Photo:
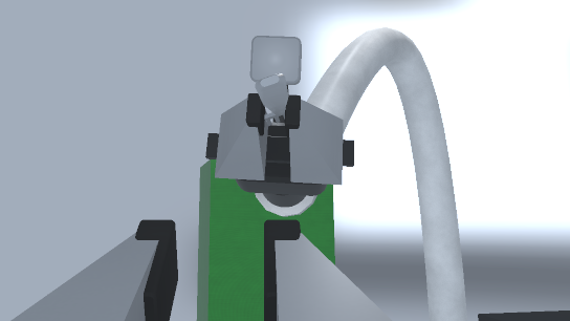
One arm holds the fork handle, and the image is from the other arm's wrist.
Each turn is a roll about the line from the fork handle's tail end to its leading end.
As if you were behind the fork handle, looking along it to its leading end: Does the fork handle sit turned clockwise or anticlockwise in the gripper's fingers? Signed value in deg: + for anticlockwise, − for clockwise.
-22.3
